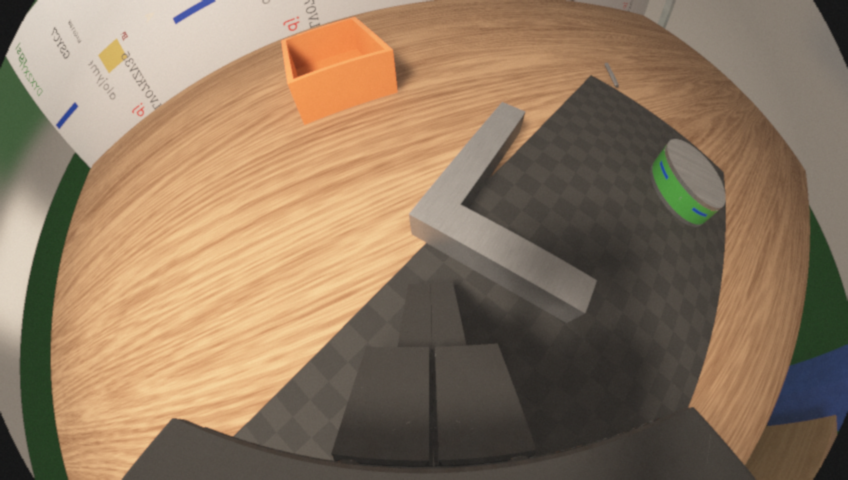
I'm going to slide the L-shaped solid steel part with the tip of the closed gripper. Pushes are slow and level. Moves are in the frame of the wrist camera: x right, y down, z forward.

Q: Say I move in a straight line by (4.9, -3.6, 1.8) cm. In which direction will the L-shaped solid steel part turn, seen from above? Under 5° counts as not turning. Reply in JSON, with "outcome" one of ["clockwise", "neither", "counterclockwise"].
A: {"outcome": "counterclockwise"}
